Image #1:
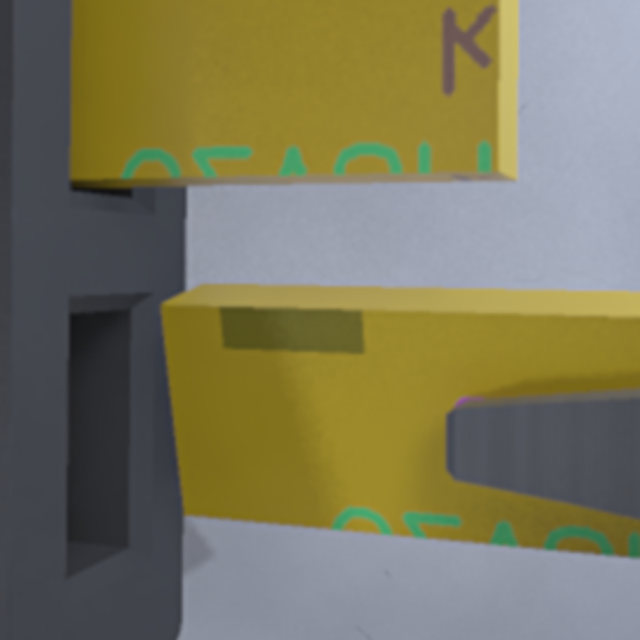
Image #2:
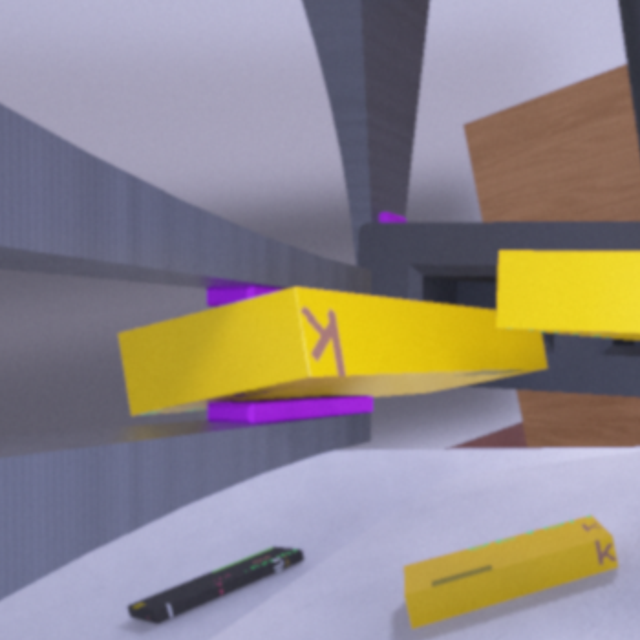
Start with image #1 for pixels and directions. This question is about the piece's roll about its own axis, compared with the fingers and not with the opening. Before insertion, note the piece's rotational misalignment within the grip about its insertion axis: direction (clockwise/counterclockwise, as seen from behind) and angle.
Counterclockwise, 11.2°

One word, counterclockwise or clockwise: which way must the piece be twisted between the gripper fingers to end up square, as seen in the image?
clockwise

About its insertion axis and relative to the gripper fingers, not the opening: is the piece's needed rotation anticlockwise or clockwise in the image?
clockwise

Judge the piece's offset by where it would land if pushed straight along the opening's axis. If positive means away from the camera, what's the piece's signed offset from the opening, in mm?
+9 mm

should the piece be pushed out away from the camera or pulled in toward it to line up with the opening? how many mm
pulled in toward the camera, 9 mm

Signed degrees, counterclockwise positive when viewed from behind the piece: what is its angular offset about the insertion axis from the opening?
+13.1

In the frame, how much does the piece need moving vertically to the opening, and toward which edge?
5 mm, toward the bottom edge
